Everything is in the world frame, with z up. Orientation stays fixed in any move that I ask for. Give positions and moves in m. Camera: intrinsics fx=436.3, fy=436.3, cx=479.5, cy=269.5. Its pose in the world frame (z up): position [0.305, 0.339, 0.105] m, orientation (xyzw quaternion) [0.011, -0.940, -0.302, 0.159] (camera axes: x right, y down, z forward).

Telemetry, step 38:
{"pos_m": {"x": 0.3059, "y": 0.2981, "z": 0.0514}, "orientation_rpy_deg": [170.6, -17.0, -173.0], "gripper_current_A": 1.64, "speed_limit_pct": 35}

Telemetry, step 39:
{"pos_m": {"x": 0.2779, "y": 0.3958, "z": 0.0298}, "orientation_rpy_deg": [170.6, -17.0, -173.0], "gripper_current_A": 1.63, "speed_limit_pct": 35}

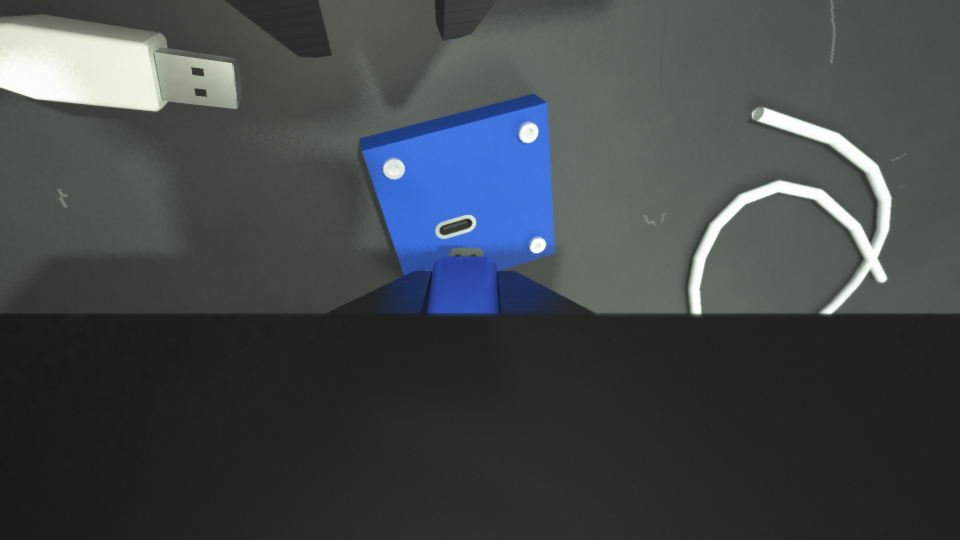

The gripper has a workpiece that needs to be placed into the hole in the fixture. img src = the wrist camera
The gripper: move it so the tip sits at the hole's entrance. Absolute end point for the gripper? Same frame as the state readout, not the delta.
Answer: {"x": 0.2779, "y": 0.3947, "z": 0.0195}
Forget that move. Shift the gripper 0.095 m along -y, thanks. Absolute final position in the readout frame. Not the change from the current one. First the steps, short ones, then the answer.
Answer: Now at {"x": 0.2779, "y": 0.3958, "z": 0.0298}
Move by {"x": 0.0000, "y": -0.0950, "z": 0.0000}
x: 0.2779 + 0.0000 = 0.2779
y: 0.3958 - 0.0950 = 0.3008
z: 0.0298 + 0.0000 = 0.0298
Answer: {"x": 0.2779, "y": 0.3008, "z": 0.0298}
